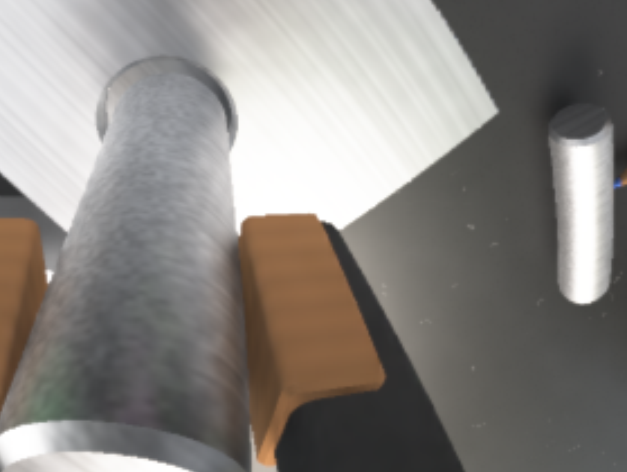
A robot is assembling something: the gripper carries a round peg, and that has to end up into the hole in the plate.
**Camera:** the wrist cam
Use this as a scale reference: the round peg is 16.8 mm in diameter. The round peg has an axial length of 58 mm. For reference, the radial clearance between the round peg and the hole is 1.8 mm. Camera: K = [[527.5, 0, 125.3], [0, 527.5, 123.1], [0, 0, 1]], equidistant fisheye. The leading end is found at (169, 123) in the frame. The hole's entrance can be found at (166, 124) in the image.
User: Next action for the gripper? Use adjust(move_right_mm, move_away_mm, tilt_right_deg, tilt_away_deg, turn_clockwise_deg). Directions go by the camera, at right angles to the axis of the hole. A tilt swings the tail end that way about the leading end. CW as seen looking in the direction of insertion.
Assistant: adjust(-0.5, 1.2, -1, 2, 0)

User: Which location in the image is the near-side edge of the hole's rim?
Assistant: (177, 62)

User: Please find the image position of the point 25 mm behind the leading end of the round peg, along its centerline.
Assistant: (157, 218)

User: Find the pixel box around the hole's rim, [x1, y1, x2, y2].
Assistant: [101, 61, 232, 180]

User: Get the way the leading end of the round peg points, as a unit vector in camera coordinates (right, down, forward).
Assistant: [0.13, -0.41, 0.91]

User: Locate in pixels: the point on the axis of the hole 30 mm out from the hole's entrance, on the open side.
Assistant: (141, 247)

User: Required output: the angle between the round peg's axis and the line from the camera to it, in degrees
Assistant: 24

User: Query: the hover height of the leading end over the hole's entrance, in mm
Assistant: 2.1

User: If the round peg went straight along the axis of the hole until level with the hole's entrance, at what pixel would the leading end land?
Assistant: (170, 117)

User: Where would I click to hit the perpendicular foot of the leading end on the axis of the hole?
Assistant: (165, 130)

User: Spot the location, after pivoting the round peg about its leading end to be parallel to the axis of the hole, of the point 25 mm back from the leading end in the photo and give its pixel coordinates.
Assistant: (150, 223)
